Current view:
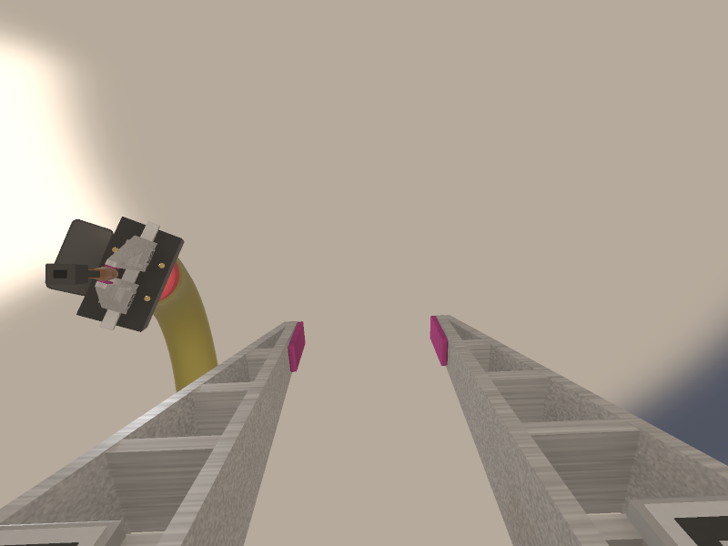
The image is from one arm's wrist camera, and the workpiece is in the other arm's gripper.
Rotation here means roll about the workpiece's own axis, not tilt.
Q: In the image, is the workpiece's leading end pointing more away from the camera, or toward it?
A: toward
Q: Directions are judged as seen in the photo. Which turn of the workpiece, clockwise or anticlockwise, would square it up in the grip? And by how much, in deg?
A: clockwise, 20°
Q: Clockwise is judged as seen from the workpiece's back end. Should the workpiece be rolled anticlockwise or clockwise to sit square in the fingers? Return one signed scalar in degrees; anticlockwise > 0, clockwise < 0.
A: 20
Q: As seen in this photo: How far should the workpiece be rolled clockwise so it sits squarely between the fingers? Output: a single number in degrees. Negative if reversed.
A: 20
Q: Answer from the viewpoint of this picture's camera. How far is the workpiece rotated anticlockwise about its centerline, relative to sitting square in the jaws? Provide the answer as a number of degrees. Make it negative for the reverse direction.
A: 20
